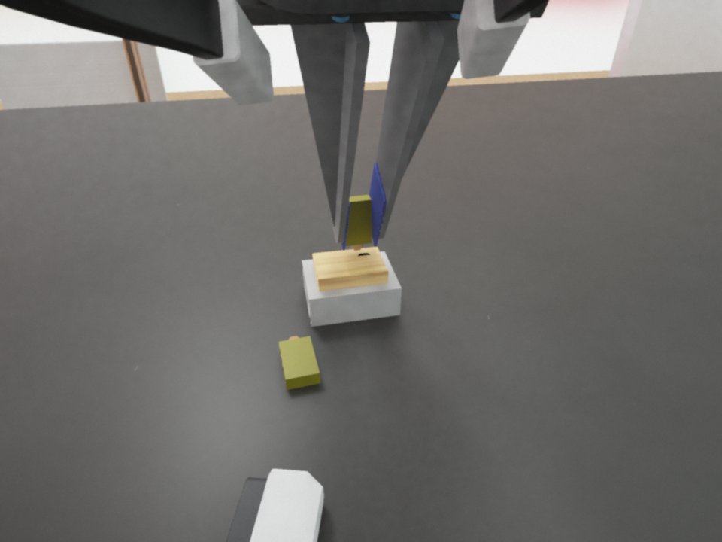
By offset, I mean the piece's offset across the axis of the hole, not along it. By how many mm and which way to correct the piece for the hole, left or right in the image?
3.5 mm right
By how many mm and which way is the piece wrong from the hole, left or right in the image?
3.5 mm left
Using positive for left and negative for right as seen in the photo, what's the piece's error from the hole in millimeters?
+3.5 mm
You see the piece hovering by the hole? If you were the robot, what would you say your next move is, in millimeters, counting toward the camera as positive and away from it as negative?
+1.7 mm
